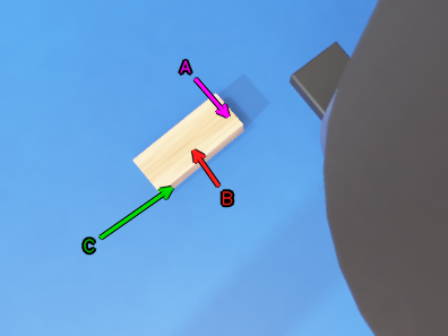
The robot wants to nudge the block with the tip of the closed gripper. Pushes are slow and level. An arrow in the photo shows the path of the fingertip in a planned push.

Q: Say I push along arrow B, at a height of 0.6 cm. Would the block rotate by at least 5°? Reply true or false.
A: false
